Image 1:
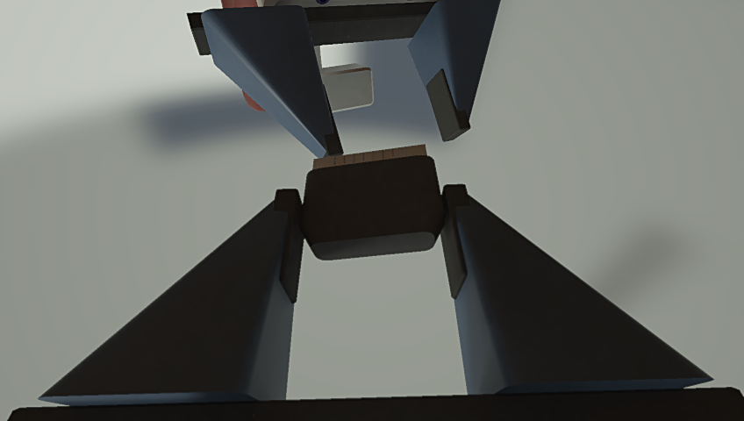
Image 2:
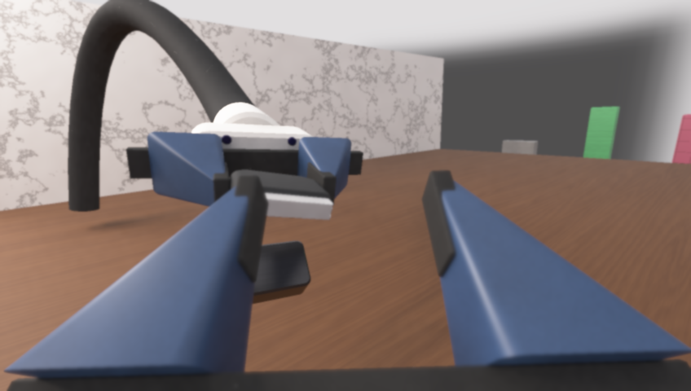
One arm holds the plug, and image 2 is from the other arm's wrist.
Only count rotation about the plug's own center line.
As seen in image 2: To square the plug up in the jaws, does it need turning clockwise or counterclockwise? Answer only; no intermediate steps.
Counterclockwise
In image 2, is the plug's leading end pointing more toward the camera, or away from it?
Toward
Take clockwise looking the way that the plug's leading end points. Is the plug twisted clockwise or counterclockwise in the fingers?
Counterclockwise
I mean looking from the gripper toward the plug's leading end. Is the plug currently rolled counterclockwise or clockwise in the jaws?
Counterclockwise
